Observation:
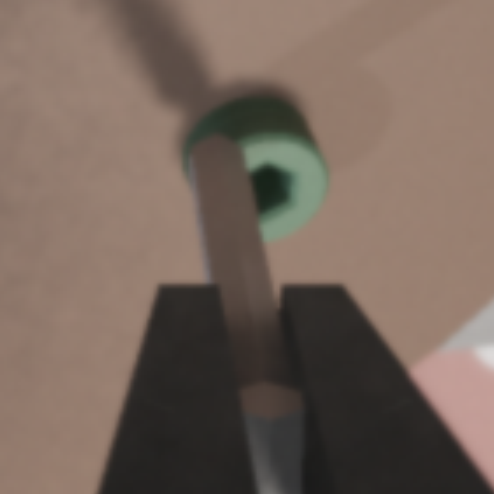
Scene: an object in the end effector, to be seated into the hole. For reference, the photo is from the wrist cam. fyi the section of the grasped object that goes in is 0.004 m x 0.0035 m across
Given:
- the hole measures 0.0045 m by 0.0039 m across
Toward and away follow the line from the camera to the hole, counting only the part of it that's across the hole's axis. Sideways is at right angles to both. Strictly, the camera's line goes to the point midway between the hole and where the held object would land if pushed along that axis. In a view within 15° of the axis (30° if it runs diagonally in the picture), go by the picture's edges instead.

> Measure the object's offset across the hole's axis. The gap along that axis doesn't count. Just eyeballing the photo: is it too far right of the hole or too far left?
It's too far left.
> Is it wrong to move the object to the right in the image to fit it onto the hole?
No
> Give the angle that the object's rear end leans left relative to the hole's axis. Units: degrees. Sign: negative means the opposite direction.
4
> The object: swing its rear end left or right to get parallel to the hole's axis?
right
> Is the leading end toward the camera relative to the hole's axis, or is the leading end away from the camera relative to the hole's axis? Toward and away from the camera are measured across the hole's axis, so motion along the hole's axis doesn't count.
toward
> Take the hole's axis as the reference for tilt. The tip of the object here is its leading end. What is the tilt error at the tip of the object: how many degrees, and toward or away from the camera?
17° away from the camera
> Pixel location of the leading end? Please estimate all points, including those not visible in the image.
(216, 160)
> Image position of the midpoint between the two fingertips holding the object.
(246, 335)
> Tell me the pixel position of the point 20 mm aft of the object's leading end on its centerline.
(239, 287)
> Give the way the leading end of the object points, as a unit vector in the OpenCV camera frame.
[0.00, -0.33, 0.94]
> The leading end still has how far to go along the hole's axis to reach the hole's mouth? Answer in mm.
0.6 mm
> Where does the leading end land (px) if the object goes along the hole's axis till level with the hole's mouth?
(213, 154)
